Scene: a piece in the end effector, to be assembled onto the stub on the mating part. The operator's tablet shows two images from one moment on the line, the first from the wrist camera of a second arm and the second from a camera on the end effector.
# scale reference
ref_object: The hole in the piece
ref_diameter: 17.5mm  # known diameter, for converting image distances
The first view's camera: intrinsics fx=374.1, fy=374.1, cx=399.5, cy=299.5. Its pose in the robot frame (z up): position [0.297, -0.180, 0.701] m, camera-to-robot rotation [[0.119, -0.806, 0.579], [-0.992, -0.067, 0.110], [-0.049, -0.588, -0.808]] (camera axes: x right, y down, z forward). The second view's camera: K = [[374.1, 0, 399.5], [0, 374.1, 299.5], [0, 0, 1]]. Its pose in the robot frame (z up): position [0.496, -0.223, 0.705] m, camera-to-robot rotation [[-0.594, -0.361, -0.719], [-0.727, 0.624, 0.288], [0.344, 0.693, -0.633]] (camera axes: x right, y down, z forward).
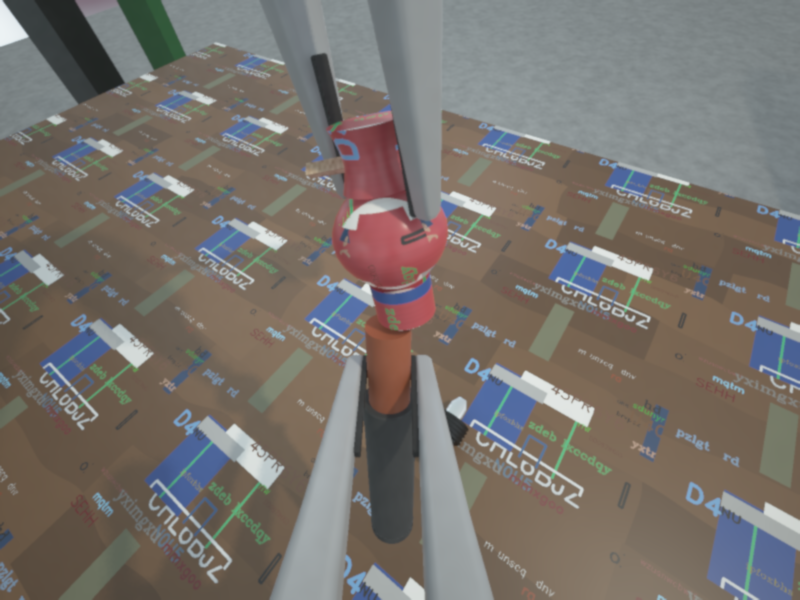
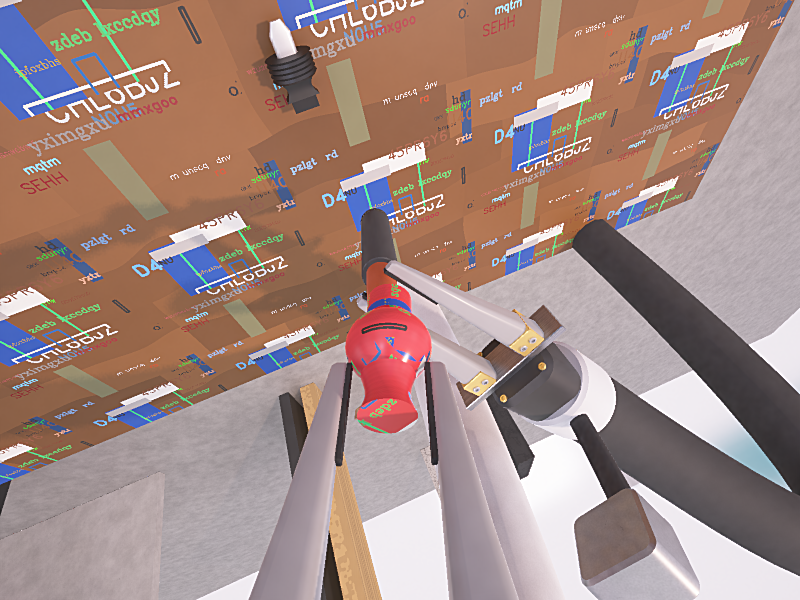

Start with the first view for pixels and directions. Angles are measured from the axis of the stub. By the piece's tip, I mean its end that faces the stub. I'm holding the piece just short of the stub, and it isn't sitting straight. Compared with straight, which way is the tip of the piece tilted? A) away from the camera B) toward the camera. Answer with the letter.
A
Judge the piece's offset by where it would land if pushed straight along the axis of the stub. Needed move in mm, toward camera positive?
2.2 mm
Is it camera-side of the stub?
No.
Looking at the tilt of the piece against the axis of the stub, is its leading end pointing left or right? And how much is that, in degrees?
right, 10°
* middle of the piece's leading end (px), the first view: (406, 312)
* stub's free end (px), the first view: (388, 325)
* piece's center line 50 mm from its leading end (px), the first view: (376, 170)
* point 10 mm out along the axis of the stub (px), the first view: (387, 301)
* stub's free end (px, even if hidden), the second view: (384, 307)
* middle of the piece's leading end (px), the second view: (389, 300)
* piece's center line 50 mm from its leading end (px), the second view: (388, 386)
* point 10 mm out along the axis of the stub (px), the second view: (385, 318)
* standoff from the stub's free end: 0.43 cm
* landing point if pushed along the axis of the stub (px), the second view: (389, 296)
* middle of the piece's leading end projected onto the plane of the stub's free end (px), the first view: (406, 322)
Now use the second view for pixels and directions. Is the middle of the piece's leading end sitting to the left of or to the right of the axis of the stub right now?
right
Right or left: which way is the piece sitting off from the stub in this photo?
right
